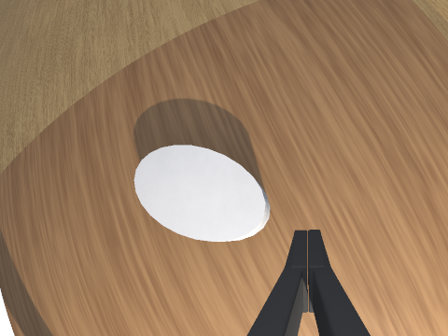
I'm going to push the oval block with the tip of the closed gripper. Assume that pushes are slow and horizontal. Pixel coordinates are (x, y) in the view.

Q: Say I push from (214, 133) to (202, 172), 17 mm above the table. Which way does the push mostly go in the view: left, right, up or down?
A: down

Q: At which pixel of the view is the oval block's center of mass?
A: (198, 193)

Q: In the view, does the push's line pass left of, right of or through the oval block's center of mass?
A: Through it

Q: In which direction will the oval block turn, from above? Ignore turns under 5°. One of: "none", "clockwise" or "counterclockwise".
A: none
